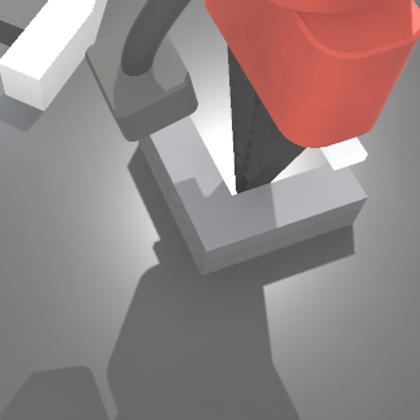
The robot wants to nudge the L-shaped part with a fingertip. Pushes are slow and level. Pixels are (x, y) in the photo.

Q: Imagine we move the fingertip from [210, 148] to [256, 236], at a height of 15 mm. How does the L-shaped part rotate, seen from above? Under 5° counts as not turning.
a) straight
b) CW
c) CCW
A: a
